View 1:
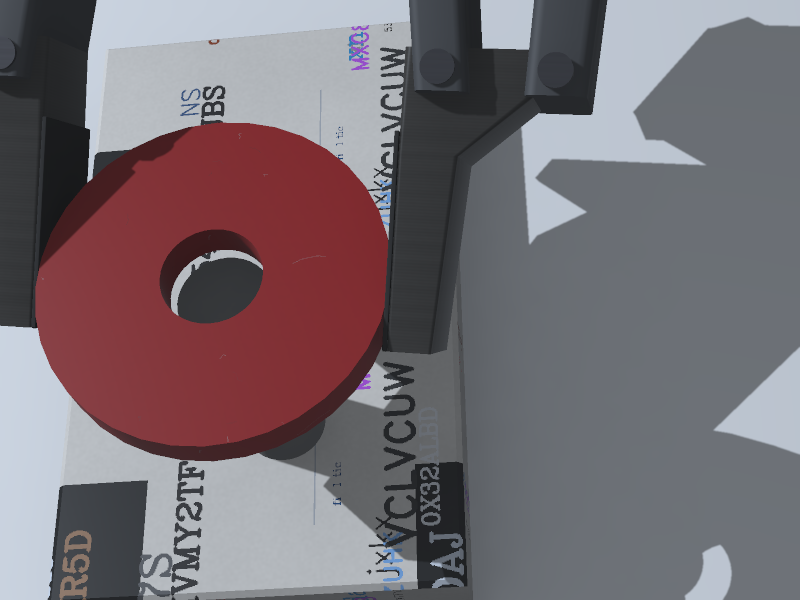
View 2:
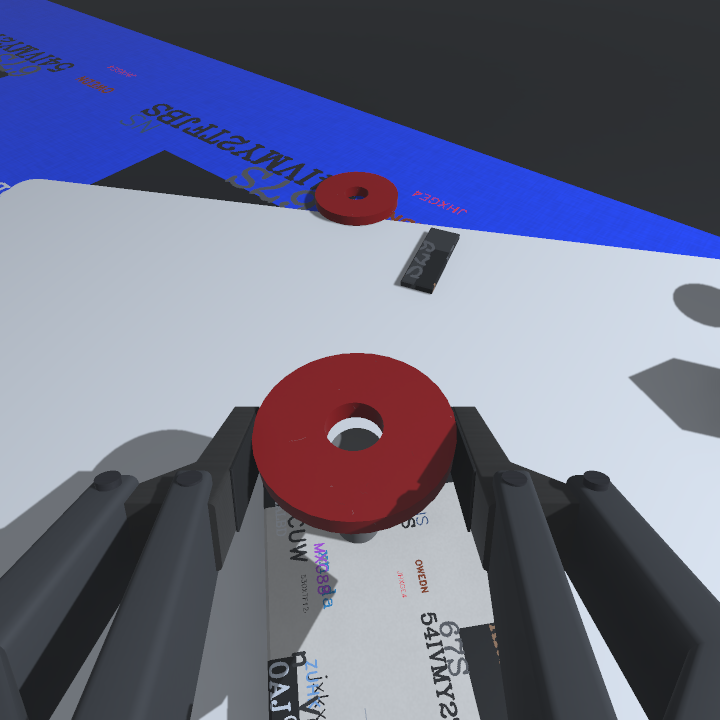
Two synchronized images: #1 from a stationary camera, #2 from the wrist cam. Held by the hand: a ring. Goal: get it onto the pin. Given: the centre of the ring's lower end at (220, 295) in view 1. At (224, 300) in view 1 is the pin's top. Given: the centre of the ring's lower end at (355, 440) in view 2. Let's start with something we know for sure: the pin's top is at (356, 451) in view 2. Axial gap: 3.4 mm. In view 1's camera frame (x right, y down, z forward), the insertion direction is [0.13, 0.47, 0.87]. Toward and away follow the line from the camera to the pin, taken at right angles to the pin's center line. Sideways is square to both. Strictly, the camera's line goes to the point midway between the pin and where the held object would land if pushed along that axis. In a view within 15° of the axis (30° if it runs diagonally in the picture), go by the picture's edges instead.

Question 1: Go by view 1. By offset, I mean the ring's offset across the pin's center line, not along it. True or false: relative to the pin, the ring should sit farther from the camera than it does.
True
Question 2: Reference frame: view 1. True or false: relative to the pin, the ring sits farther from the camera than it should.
False
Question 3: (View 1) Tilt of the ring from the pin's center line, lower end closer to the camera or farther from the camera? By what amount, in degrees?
Farther, 3°
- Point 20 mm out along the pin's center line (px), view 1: (188, 226)
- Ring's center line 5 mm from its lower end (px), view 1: (212, 279)
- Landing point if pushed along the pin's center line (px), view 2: (355, 447)
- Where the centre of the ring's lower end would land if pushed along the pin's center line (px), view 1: (226, 306)
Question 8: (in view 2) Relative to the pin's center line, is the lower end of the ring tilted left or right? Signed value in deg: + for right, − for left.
+1
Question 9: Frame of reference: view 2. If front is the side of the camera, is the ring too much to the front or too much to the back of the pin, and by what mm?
Too much to the back, 1 mm.
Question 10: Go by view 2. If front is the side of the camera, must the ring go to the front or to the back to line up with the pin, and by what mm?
To the front, 1 mm.
